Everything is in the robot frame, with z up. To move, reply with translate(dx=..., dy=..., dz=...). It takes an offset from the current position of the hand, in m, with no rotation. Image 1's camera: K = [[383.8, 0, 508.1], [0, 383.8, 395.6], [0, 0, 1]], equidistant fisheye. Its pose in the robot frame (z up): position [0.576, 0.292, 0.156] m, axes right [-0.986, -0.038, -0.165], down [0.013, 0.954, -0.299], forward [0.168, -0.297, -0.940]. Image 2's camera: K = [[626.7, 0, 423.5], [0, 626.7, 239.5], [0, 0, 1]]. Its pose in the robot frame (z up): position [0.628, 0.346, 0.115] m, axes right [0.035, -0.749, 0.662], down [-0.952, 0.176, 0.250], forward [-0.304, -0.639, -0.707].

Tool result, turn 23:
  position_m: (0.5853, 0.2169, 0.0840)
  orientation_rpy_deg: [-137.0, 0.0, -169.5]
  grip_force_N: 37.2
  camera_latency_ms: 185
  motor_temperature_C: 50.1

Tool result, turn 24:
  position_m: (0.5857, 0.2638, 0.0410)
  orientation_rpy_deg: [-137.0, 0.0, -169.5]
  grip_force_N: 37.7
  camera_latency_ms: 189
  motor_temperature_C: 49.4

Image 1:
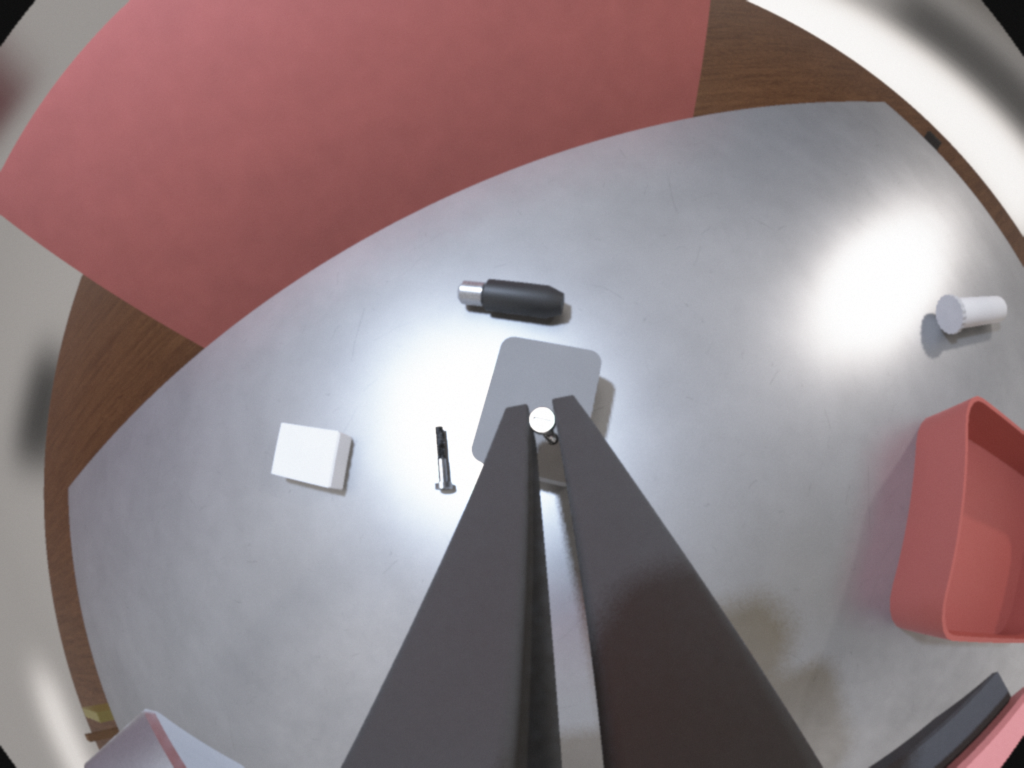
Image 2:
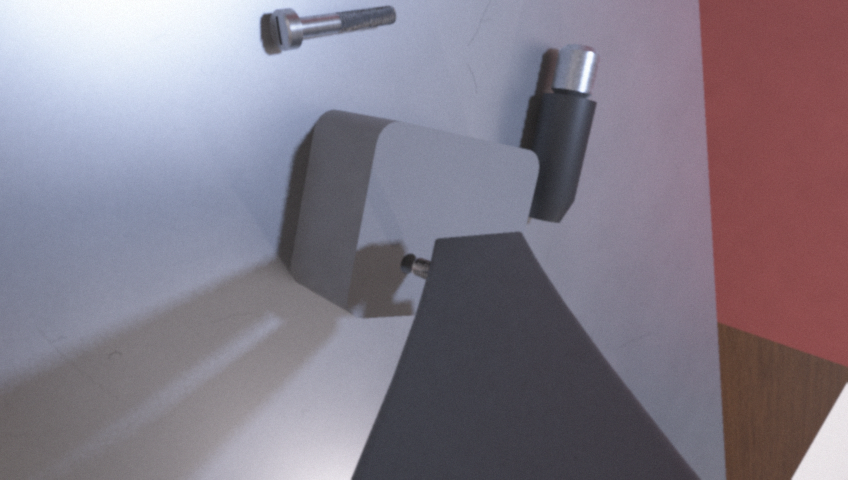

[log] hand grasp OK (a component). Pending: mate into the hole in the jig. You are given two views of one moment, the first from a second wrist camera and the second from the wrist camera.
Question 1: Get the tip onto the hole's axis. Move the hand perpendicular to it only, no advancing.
translate(dx=-0.0005, dy=-0.0004, dz=0.0000)

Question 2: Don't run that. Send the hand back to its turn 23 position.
translate(dx=-0.0004, dy=-0.0469, dz=0.0430)
